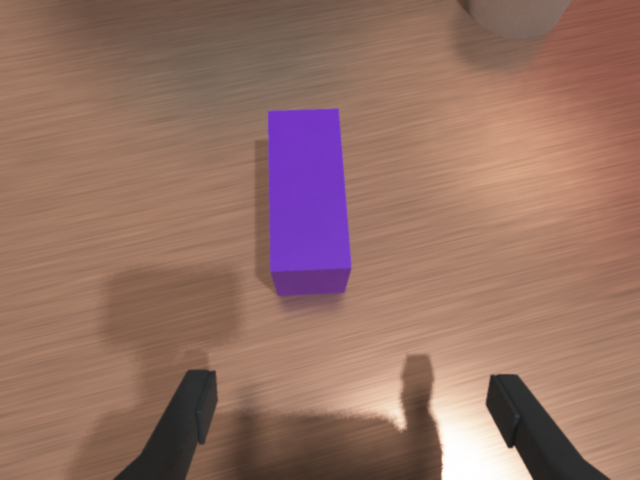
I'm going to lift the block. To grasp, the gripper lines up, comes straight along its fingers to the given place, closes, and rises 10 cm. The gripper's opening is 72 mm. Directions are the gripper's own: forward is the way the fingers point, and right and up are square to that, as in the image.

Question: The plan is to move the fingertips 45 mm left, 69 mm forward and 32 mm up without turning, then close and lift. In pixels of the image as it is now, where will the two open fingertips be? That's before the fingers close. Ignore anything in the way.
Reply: (134, 200) and (320, 204)

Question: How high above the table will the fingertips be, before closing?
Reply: 12 mm

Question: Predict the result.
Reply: A finger hits the block on the way in.

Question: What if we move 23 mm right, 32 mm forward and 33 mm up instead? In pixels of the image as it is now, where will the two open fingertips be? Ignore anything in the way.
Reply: (309, 230) and (541, 234)

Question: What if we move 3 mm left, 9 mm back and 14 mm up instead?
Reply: (193, 358) and (498, 363)

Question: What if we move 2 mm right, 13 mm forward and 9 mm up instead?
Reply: (233, 330) and (483, 334)
